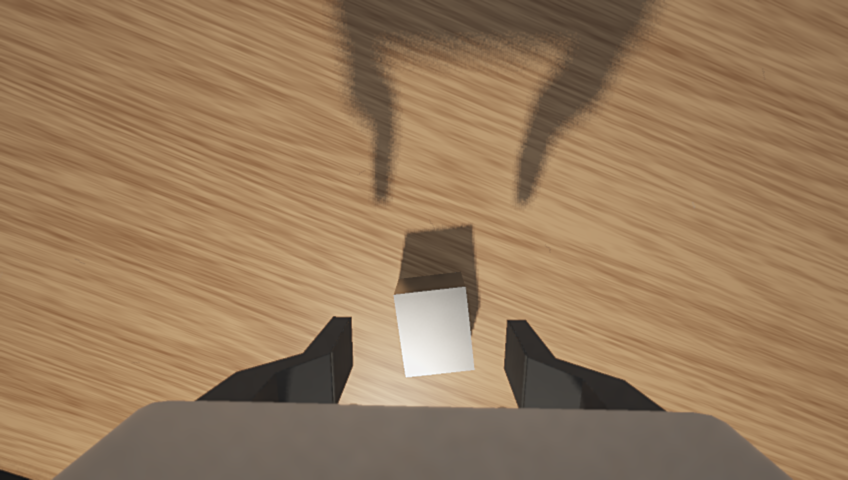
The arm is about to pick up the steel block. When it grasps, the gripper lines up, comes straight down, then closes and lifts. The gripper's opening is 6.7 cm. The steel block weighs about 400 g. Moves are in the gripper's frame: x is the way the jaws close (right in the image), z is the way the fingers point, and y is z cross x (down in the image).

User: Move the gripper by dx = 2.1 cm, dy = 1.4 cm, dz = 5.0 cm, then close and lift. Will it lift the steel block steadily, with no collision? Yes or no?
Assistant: No
